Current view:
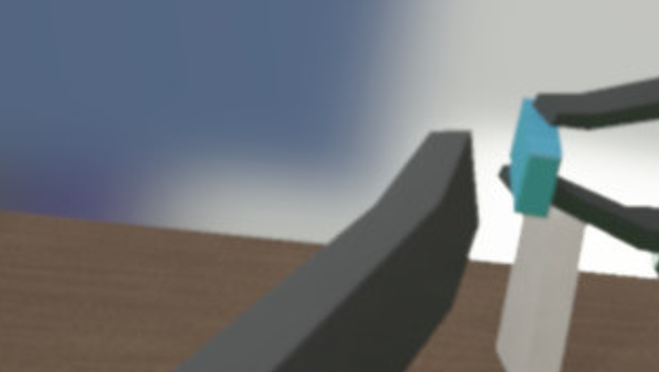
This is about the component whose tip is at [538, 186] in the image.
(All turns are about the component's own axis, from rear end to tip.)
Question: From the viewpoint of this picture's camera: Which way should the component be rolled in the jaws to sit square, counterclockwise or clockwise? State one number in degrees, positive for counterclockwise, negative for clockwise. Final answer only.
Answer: -12
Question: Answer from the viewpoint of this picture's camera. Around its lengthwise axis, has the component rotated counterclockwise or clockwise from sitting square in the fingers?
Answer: Counterclockwise
